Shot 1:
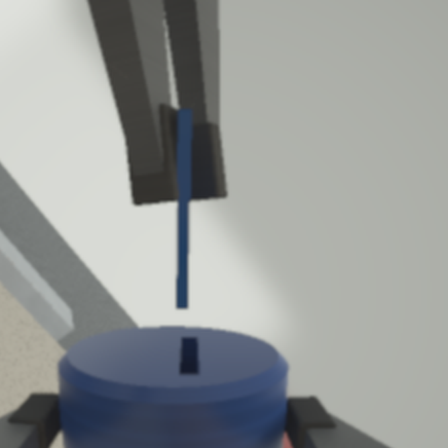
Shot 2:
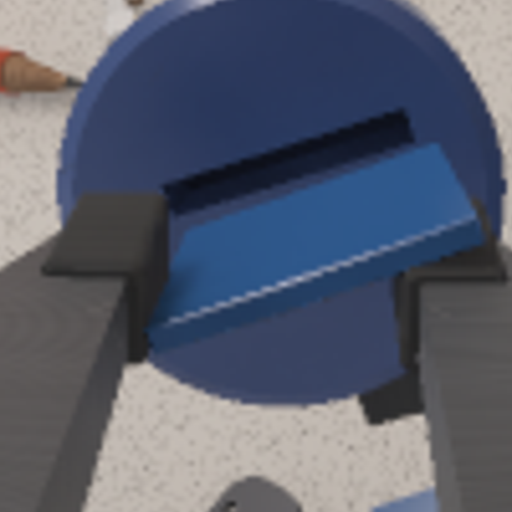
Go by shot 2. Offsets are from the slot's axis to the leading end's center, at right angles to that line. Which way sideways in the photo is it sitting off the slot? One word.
right
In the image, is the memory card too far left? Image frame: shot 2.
No
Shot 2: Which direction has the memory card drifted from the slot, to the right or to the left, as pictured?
It has drifted to the right.
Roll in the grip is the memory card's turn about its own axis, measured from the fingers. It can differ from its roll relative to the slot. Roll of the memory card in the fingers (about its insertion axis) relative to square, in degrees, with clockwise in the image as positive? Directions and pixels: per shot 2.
-21°
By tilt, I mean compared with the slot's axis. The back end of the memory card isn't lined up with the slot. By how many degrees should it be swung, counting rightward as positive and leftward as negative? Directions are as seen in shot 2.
-2°
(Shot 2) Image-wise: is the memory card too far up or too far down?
Too far down
